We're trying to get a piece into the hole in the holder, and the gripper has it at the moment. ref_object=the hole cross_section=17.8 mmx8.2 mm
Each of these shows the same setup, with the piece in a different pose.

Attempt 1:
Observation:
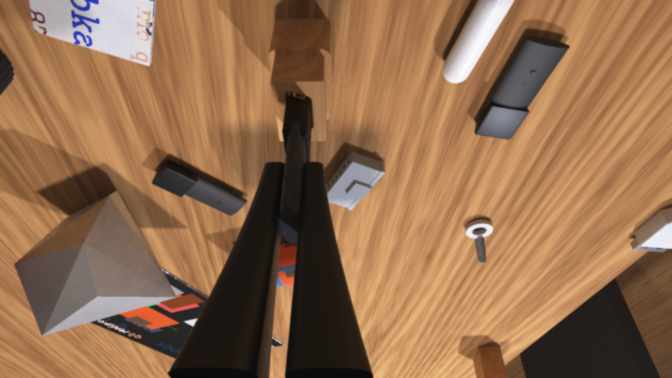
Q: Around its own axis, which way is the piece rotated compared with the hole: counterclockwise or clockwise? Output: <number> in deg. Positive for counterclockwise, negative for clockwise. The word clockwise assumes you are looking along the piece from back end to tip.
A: 0
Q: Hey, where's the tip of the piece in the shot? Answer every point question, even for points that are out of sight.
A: [299, 115]
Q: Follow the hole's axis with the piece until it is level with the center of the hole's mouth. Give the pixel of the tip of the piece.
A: [299, 113]

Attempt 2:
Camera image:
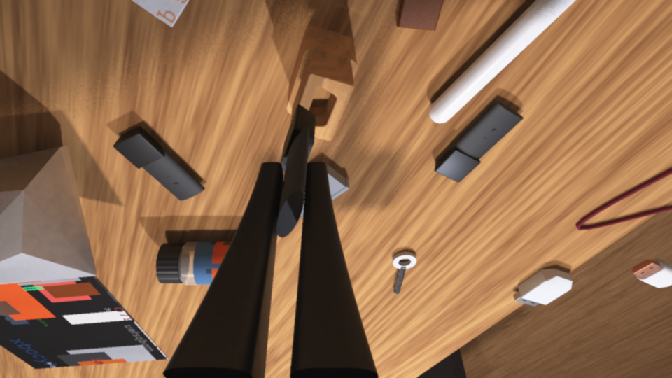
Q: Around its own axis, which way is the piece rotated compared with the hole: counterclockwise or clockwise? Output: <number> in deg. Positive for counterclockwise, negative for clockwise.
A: -1
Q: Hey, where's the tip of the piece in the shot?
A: [300, 127]
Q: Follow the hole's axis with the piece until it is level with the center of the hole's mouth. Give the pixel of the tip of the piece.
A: [301, 104]

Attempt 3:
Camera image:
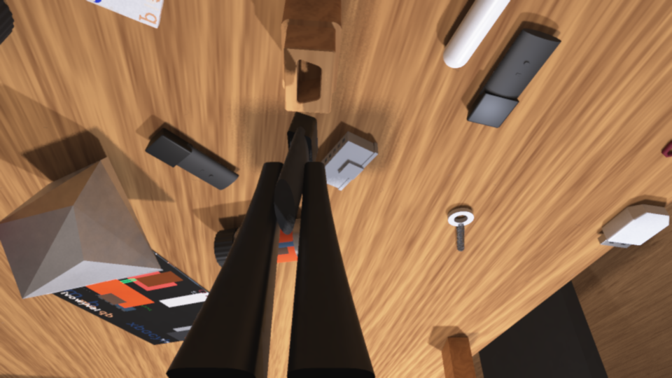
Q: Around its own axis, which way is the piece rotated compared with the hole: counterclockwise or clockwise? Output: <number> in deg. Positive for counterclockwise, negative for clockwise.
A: 6
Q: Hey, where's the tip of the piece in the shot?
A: [307, 134]
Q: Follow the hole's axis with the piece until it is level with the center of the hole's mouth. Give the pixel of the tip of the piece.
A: [308, 108]

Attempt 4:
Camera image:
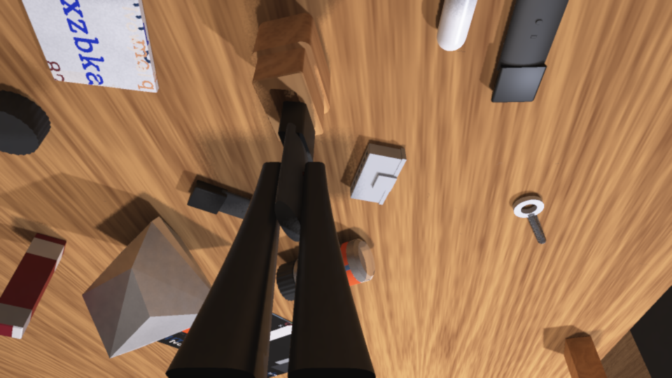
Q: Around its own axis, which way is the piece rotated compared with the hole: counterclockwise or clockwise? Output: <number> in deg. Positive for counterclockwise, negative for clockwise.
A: -1
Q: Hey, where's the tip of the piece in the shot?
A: [300, 119]
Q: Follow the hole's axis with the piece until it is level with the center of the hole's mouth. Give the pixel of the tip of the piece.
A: [300, 116]
